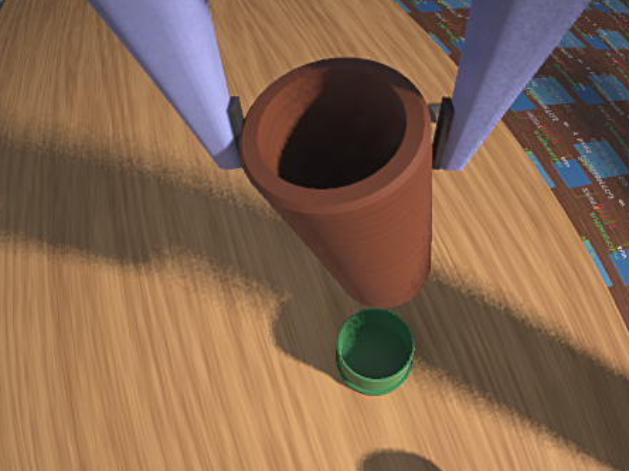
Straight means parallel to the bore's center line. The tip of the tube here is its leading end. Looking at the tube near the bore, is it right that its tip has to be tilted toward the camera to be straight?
Yes

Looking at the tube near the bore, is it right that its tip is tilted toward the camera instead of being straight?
No

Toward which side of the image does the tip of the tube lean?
Right

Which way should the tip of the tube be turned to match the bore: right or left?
Left

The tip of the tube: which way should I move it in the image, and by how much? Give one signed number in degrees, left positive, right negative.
7°

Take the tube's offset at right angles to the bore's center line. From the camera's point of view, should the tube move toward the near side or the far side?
Toward the near side.
